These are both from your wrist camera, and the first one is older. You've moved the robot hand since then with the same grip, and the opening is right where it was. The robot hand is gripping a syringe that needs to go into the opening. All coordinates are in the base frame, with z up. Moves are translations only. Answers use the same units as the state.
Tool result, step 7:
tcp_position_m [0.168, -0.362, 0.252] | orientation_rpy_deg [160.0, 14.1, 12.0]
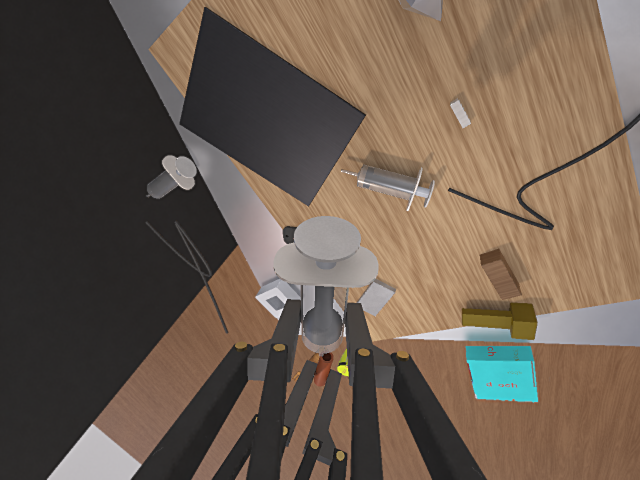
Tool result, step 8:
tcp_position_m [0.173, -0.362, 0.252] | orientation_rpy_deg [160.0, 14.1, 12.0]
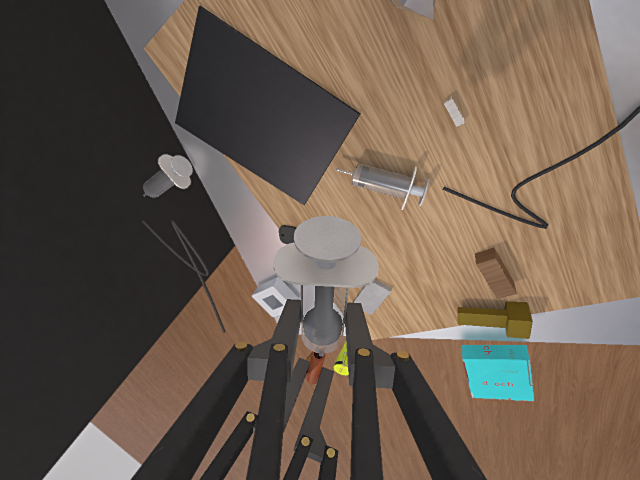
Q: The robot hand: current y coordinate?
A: -0.362 m
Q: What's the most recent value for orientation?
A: [160.0, 14.1, 12.0]
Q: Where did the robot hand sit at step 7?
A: [0.168, -0.362, 0.252]
